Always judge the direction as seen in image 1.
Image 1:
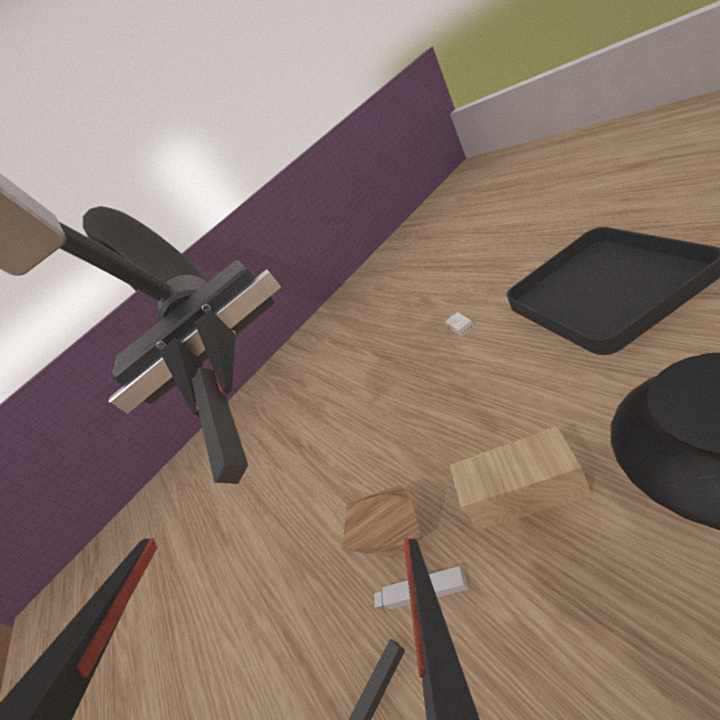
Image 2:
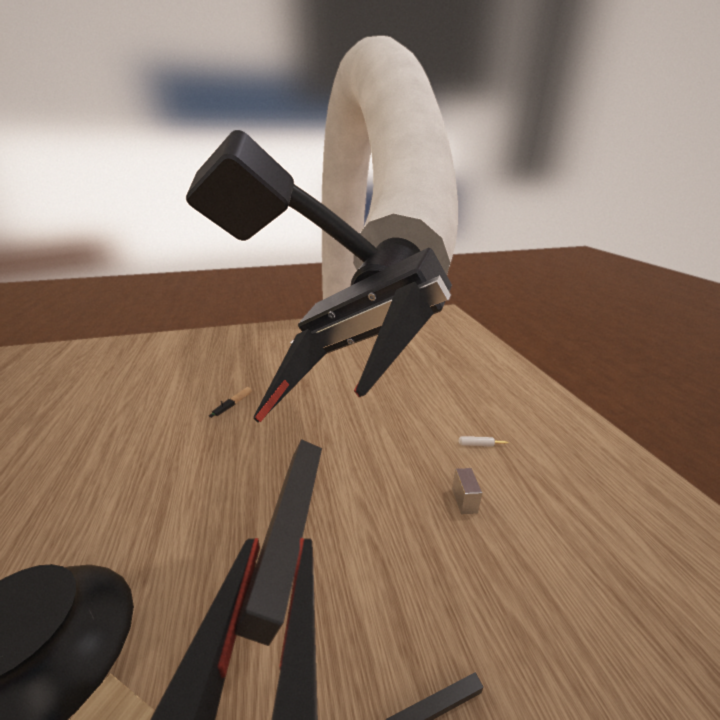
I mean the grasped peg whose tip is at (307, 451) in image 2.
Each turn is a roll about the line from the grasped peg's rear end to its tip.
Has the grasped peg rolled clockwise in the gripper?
no
